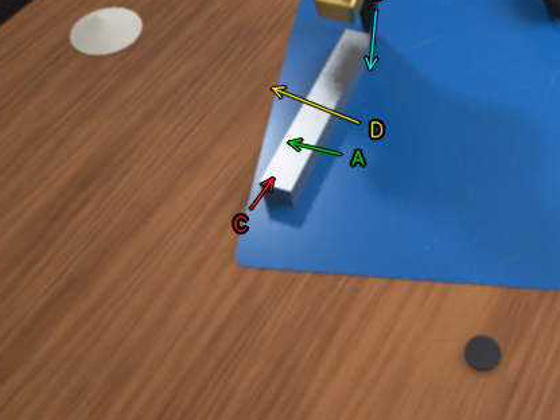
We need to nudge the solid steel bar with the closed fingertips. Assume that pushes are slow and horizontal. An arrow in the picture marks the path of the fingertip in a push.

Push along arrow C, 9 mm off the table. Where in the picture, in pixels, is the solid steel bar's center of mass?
[322, 111]

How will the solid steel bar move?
It slides along with almost no turn.
